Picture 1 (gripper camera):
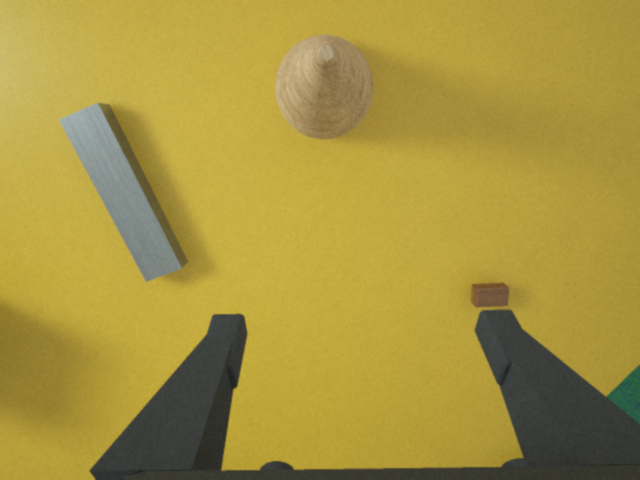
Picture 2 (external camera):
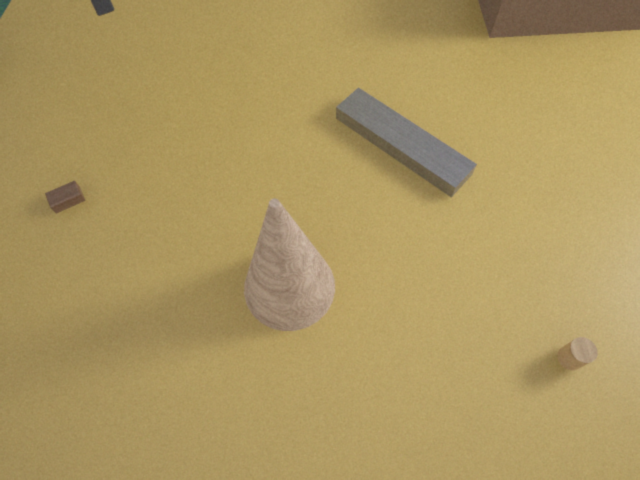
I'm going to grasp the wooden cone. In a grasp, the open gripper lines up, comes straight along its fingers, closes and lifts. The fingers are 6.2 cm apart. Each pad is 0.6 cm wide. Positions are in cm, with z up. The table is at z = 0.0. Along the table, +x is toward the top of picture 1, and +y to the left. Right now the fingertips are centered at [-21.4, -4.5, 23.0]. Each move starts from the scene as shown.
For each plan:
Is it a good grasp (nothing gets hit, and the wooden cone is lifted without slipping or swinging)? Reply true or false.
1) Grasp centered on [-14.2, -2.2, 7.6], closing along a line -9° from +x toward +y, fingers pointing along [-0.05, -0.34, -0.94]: false
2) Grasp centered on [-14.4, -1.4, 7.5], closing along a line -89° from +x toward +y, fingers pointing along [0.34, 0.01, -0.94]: false
